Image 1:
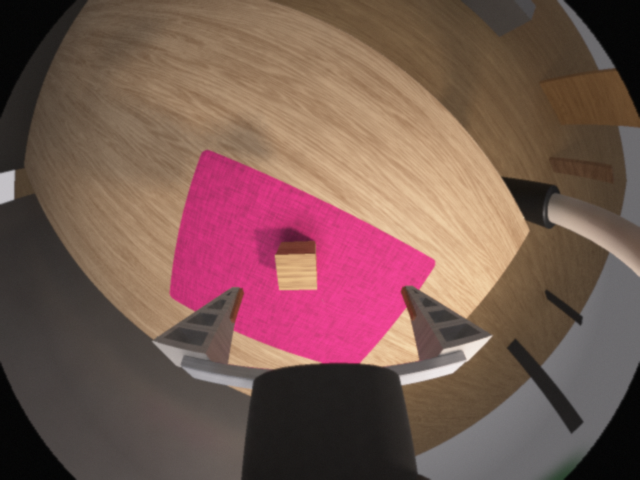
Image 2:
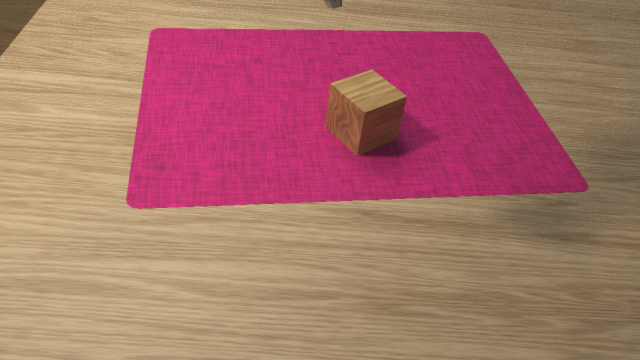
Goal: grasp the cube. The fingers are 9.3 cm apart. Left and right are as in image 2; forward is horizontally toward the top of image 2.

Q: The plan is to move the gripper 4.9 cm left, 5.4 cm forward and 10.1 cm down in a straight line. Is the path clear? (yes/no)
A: yes
